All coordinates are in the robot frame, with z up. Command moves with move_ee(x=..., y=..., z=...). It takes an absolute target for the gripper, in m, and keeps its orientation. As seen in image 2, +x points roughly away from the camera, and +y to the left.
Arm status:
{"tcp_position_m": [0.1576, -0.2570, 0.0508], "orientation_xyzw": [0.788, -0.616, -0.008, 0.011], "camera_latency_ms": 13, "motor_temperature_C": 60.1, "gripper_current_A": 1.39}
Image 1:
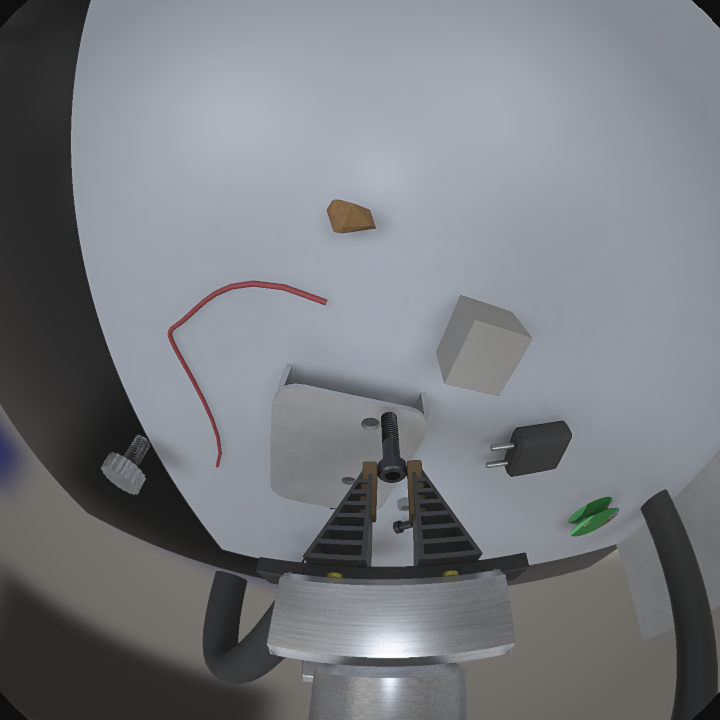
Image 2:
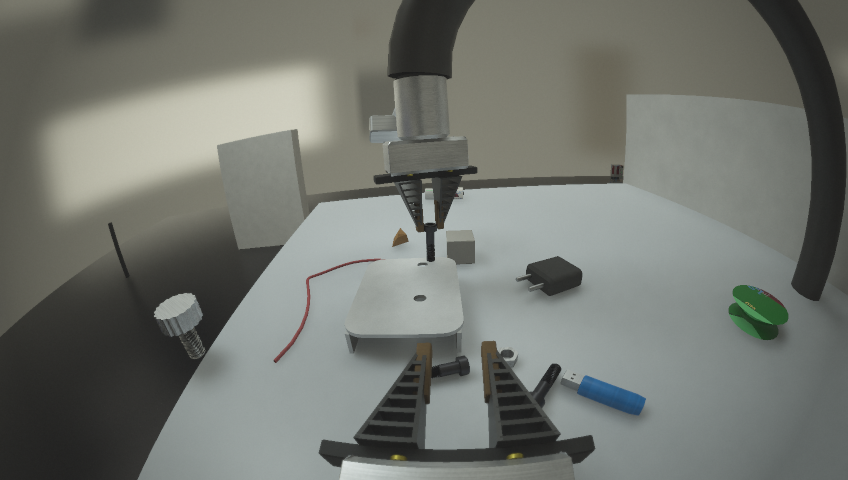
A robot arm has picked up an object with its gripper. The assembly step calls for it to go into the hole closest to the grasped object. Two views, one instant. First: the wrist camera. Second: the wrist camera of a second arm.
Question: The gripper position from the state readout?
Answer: [0.1576, -0.2570, 0.0508]
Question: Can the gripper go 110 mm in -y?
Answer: move_ee(x=0.1576, y=-0.3670, z=0.0508)
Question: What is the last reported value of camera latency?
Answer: 13 ms
